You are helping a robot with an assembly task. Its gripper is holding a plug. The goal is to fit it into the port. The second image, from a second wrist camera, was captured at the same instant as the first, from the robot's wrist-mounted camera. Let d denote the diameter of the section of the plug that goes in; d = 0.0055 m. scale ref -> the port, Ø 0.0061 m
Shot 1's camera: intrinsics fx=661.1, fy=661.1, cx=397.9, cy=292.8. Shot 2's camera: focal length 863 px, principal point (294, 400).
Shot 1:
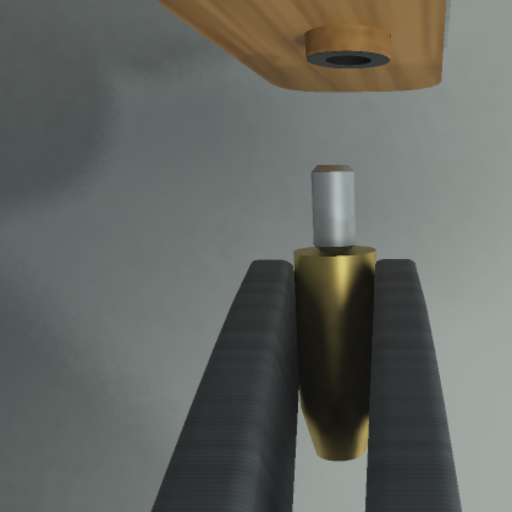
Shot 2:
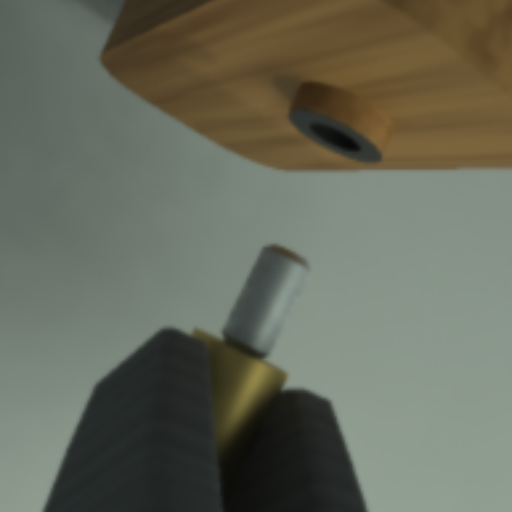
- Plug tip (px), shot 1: (332, 165)
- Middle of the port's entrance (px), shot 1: (348, 60)
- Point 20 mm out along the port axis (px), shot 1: (351, 212)
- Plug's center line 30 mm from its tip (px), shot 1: (339, 388)
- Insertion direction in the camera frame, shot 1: [-0.01, -0.99, -0.14]
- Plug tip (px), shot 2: (290, 252)
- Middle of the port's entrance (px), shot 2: (335, 137)
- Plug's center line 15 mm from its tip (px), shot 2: (224, 386)
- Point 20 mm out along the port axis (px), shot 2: (256, 307)
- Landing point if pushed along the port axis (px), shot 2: (348, 126)
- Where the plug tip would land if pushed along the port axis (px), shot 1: (330, 51)
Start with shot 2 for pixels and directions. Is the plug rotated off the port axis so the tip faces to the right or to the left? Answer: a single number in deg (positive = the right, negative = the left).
1
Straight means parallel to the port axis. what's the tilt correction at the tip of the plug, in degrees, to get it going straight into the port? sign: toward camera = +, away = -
-3°
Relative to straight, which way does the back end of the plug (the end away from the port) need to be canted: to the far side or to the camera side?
Camera side
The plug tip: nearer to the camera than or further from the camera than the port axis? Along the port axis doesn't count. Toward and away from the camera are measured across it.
Nearer
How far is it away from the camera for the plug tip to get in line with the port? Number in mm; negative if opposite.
5.4
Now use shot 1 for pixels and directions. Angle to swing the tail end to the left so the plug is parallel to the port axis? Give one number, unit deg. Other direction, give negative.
0
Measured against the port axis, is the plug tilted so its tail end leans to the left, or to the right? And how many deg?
0°
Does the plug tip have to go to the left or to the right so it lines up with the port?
Right
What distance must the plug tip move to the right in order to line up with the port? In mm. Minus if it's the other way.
2.3
